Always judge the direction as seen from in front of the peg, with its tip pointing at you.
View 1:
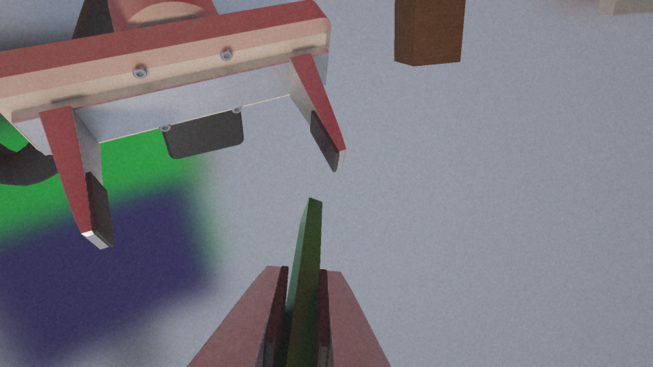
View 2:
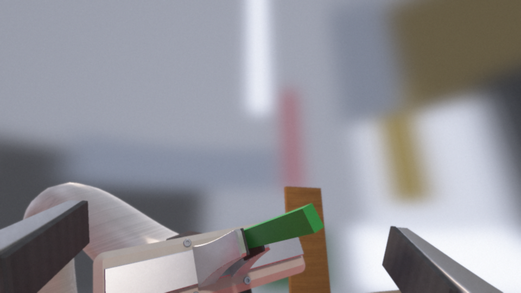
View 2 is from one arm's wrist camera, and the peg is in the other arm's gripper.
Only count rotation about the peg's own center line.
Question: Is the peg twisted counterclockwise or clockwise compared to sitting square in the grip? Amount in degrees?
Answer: counterclockwise, 15°
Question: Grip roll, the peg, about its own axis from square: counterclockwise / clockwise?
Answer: counterclockwise
